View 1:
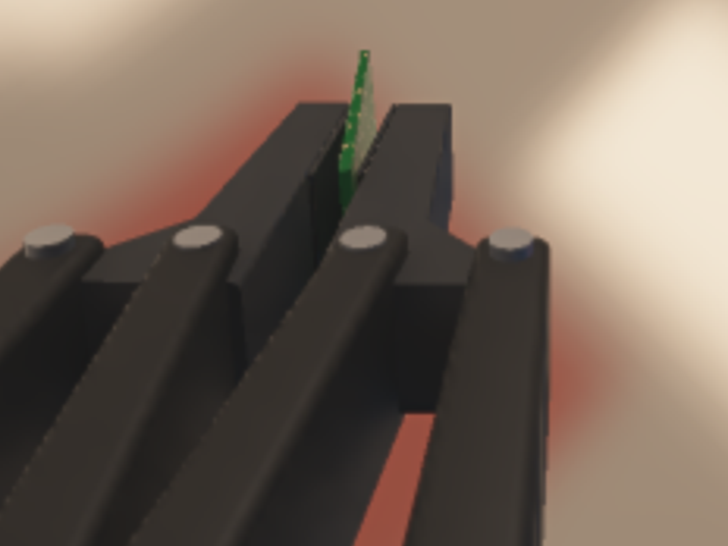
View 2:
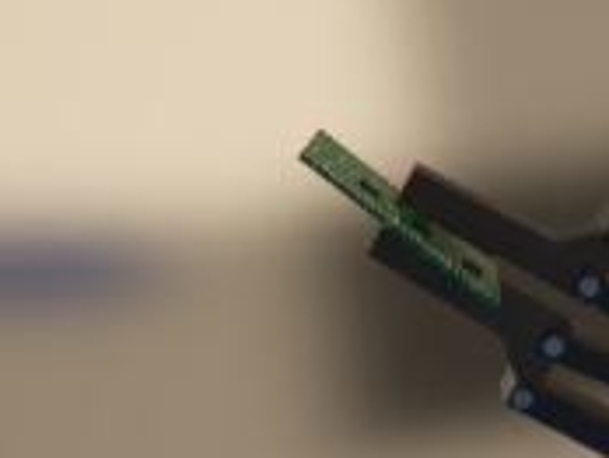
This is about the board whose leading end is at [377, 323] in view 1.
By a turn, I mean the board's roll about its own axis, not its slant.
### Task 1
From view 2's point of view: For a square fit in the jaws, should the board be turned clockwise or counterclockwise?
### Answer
counterclockwise
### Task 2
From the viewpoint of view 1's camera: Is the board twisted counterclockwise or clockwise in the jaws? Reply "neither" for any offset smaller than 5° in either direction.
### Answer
counterclockwise
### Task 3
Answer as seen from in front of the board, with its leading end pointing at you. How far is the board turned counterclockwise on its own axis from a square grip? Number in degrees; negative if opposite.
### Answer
-9
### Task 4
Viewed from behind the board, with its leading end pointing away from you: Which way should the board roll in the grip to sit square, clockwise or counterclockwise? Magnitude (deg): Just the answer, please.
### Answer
9° clockwise
